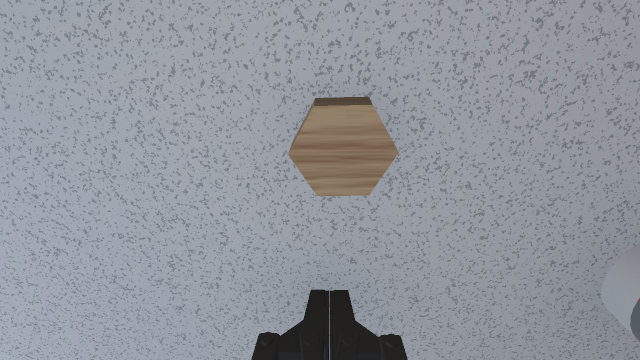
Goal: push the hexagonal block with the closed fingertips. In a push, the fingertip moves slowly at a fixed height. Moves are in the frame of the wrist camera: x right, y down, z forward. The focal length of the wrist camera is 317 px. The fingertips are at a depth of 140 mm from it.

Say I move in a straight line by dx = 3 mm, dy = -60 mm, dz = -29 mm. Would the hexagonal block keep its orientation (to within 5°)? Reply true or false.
true

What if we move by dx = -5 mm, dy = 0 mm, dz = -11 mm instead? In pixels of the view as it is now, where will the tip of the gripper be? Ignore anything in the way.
[317, 314]

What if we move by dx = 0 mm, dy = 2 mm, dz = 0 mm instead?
[329, 308]

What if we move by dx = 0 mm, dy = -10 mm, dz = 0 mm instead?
[329, 281]

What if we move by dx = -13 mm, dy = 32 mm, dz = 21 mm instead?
[303, 351]

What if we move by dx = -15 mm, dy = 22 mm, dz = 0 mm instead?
[294, 354]
